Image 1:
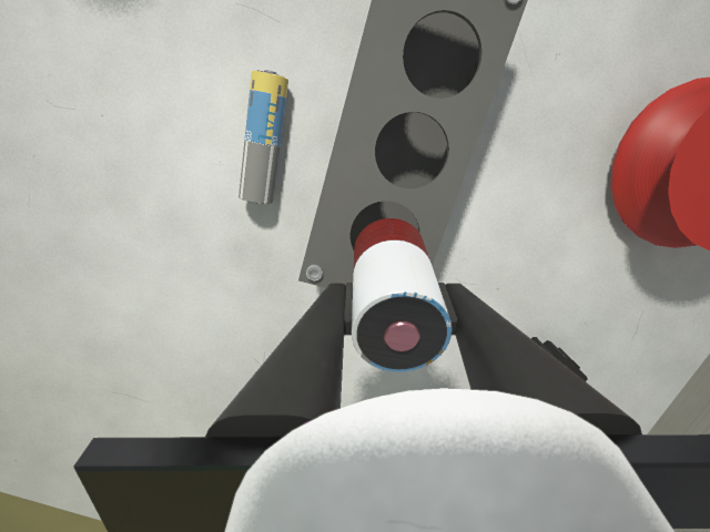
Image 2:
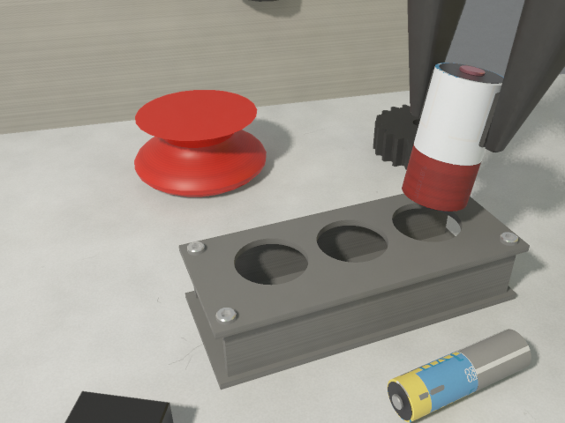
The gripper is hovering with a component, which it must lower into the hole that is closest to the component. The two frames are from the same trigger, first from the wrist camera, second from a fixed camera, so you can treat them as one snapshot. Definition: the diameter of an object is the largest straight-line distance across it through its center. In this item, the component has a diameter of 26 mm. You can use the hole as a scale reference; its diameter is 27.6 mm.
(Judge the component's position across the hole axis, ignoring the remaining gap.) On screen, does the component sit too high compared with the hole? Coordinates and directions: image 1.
No

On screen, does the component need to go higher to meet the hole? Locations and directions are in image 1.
Yes

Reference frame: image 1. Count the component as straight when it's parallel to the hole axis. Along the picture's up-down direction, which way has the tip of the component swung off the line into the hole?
Upward

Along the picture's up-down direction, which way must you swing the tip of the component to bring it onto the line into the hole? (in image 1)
Downward

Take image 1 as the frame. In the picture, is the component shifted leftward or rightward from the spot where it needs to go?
It's shifted rightward.

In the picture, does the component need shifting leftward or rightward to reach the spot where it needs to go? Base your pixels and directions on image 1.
It needs shifting leftward.

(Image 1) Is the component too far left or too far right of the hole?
right
